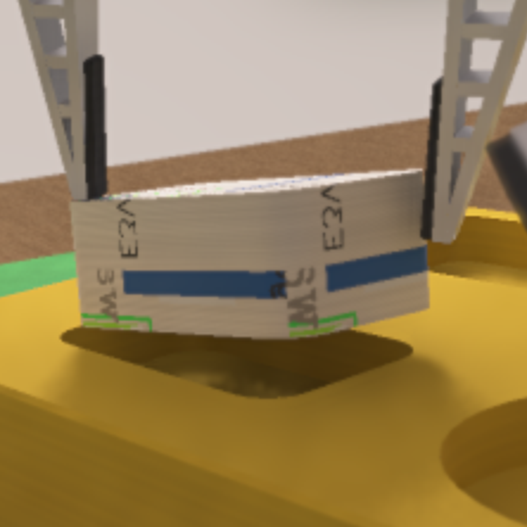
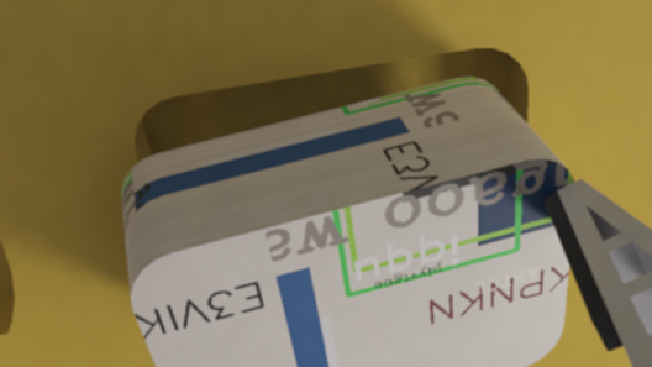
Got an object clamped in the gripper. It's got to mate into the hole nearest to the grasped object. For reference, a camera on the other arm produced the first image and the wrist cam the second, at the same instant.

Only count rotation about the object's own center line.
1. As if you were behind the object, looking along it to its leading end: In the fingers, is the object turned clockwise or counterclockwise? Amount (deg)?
Clockwise, 24 degrees
